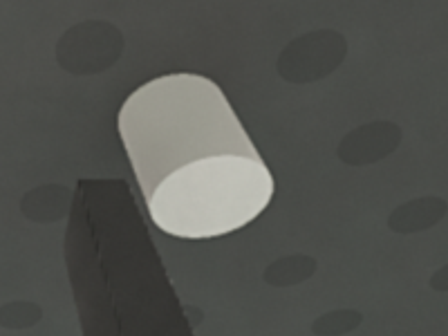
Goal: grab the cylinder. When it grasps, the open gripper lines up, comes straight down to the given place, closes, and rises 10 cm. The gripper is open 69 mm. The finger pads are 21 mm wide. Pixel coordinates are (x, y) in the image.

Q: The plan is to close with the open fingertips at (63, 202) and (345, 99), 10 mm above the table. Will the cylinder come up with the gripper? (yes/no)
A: yes
